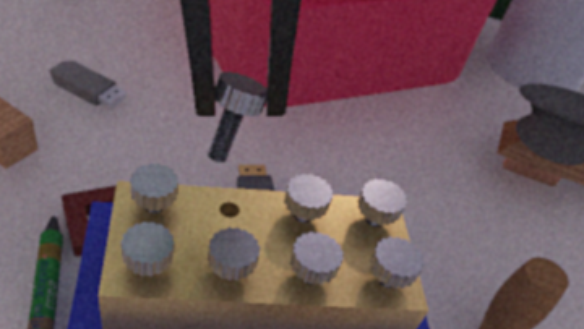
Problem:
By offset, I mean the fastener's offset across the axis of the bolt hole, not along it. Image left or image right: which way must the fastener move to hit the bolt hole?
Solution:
Image right

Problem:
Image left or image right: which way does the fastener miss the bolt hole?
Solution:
Image left

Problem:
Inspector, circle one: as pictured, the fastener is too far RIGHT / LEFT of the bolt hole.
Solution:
Left

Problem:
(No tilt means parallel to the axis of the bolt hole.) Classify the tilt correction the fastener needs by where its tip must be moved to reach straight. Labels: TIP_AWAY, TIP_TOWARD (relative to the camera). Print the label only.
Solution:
TIP_AWAY

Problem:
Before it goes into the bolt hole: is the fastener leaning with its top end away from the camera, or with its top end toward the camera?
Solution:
away

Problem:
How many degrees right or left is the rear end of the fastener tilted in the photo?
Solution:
12° right.

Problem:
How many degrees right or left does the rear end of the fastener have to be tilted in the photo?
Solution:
12° left.

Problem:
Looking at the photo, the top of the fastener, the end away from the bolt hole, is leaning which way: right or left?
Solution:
right
